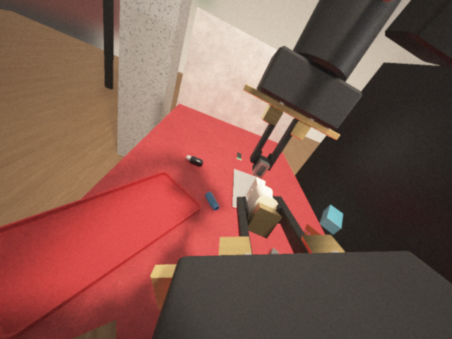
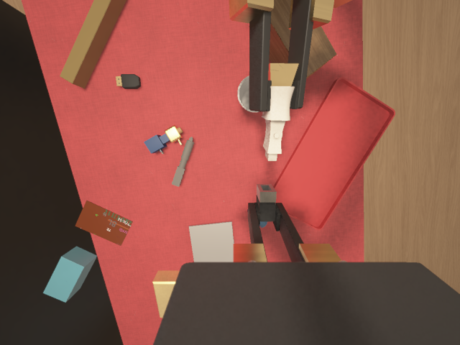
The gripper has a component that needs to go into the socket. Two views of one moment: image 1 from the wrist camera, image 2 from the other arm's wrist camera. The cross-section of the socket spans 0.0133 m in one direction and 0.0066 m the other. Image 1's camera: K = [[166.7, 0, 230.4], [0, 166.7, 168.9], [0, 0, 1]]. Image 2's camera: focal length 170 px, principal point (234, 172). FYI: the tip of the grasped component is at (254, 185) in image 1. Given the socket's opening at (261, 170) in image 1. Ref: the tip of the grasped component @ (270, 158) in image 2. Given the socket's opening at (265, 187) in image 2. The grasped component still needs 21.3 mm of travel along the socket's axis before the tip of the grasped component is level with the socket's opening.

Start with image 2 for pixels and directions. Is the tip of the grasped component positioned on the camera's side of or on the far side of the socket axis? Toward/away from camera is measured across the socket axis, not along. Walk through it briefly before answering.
Image 2: leading end at (270, 158), socket at (265, 187)
Image 1: leading end at (254, 185), socket at (261, 170)
Let g be the gap along the axis, d the offset away from image 2's camera, and s the offset to the right in image 2
s ≈ 2.4 mm
In image 2 it looks 23.0 mm out along the axis: 0.95 g + 0.31 d = 23.0
In image 1 it looks -8.1 mm across the axis (right is positive): -0.74 d - 0.67 s = -8.1
Solving: g = 21.3 mm, d = 8.8 mm
So: Far side
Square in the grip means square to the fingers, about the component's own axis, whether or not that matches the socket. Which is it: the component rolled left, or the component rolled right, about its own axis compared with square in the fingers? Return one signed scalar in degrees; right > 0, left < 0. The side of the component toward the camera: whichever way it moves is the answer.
-27
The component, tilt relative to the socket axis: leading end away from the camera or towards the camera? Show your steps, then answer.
If it were straight, the component would be seen about 82° from end-on
It's seen about 72° from end-on
Its rear end leans 82 - 72 = 10° towards the camera, so its leading end points away from the camera
So: Away
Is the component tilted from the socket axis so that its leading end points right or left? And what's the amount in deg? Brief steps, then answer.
Leading end at (270, 158)
50 mm back along its center line: (278, 86)
If it were straight, that would be at (273, 88)
The difference has a component of 4.0 px right
At about 1.5 px/mm, that's 4.0 / 1.5 = 2.7 mm
Its rear end leans asin(2.7 / 50) = 3° that way, so its leading end points left
So: 3° left
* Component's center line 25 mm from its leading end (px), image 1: (257, 197)
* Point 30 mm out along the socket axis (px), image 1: (263, 186)
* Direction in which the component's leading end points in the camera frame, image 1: [0.04, -0.33, 0.94]
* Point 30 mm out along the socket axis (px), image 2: (267, 147)
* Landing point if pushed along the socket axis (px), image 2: (269, 184)
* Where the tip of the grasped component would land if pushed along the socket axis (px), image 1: (254, 174)
